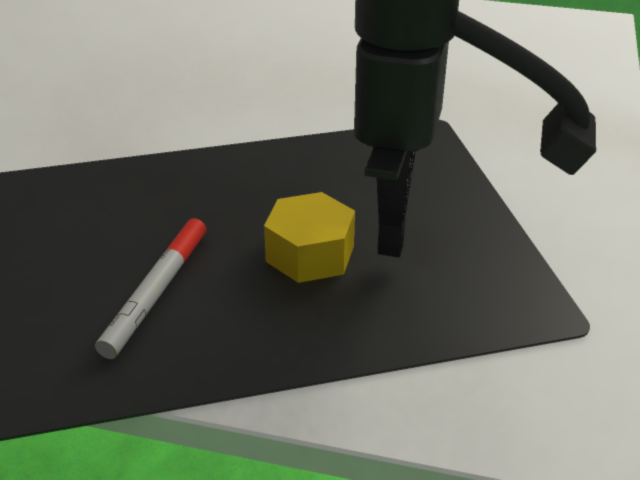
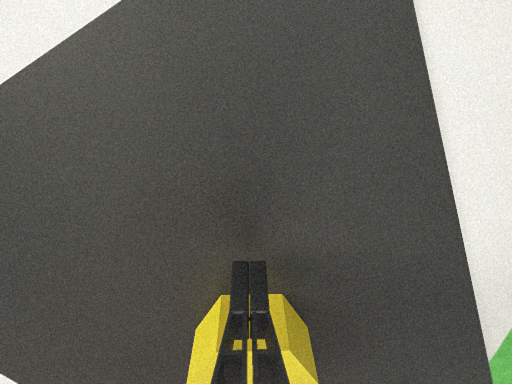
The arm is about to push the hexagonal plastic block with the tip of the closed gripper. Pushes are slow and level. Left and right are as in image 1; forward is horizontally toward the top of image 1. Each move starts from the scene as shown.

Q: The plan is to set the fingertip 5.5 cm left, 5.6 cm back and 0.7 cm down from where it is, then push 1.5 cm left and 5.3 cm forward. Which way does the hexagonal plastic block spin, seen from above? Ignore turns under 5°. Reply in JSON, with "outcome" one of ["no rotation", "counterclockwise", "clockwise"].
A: {"outcome": "clockwise"}

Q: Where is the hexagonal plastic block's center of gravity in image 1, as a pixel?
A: (310, 236)

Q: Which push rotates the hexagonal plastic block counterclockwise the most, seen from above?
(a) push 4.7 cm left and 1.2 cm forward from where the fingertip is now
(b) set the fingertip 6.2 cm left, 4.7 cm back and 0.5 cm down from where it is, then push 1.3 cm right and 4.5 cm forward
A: (b)
